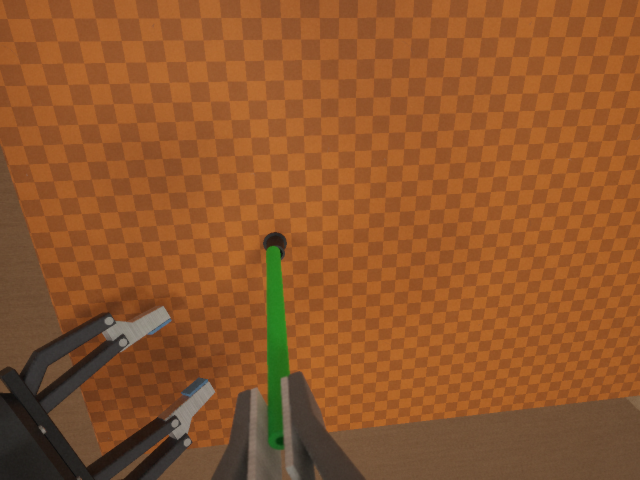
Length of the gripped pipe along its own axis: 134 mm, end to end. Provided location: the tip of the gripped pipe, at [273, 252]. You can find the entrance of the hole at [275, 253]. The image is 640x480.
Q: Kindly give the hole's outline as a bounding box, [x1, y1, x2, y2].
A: [268, 247, 282, 260]

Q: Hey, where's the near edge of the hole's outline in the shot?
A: [275, 247]

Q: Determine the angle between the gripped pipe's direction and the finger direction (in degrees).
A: 0°

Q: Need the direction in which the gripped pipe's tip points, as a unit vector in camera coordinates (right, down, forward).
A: [-0.13, -0.40, 0.91]

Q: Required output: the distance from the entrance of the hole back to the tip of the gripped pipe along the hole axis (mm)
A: 11.3 mm

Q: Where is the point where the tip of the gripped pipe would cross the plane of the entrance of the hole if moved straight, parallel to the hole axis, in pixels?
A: [272, 244]

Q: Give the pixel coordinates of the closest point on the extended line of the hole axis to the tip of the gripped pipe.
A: [276, 261]

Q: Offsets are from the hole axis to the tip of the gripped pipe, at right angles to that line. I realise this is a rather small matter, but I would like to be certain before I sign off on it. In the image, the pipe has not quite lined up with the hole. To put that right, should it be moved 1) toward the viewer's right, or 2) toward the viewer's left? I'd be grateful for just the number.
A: 1

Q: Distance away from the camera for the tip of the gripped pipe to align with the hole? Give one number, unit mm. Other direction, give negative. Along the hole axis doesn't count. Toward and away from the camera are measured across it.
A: 6.6
